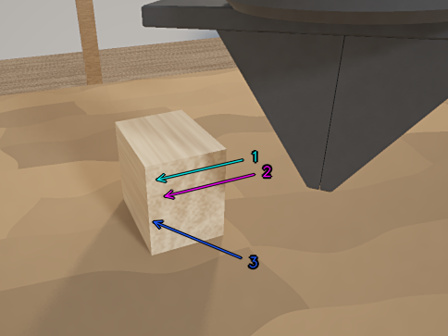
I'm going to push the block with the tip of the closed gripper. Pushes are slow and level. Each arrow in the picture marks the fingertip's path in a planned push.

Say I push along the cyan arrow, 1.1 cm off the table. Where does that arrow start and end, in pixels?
From (242, 160) to (157, 179)

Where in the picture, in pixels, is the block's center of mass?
(167, 177)

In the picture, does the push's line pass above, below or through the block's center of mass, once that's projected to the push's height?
Above it

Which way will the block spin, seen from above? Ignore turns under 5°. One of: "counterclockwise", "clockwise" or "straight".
counterclockwise
